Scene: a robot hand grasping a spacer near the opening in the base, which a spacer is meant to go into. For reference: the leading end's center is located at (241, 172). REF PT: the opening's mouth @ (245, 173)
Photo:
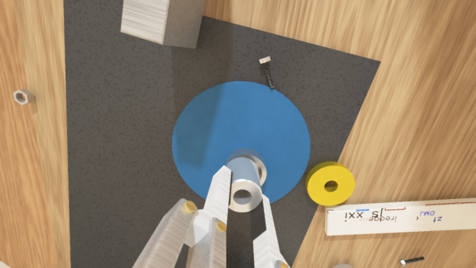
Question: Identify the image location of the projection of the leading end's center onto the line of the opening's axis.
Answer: (245, 176)
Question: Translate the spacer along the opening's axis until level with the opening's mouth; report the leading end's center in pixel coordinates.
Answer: (241, 169)
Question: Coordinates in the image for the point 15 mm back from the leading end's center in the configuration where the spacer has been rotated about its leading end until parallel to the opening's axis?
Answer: (240, 183)
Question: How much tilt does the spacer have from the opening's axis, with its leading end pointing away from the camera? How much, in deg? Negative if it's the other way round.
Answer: -2
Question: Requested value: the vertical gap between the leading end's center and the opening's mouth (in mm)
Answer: 3.2
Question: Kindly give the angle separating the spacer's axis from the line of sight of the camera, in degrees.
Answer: 31
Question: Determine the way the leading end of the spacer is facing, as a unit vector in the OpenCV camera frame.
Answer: [0.00, -0.37, 0.93]
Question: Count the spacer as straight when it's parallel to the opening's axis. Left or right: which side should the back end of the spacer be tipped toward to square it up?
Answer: Left
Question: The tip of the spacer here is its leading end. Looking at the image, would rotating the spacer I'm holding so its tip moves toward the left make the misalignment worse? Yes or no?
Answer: Yes
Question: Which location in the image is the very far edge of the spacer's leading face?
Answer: (240, 186)
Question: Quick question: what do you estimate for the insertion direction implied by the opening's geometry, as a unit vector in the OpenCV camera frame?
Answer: [0.04, -0.33, 0.94]
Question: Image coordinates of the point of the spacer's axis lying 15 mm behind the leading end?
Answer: (241, 184)
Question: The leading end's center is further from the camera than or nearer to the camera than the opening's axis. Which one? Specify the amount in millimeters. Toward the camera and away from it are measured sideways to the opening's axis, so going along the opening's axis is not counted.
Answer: 3.1 mm nearer
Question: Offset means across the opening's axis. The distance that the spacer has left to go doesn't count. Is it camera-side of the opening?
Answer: Yes.
